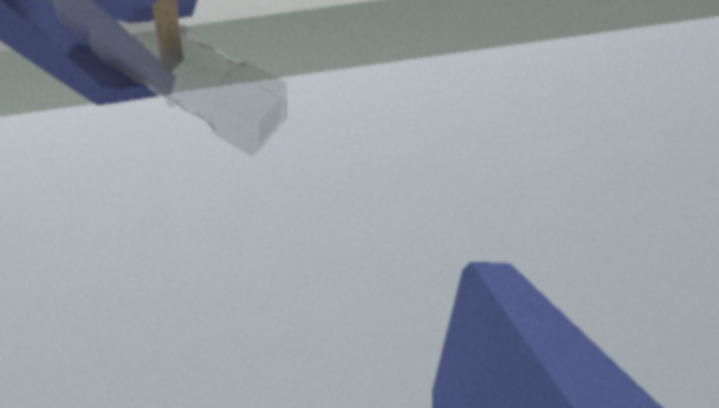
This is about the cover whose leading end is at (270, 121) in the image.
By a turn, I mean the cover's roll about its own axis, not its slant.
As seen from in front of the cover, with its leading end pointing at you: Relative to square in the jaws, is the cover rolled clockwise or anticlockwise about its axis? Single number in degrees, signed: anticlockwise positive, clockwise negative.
31

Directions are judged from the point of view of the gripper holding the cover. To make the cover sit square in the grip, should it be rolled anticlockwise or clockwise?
anticlockwise

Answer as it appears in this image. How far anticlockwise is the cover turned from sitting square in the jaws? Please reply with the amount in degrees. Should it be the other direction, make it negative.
31

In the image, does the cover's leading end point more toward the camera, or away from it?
toward
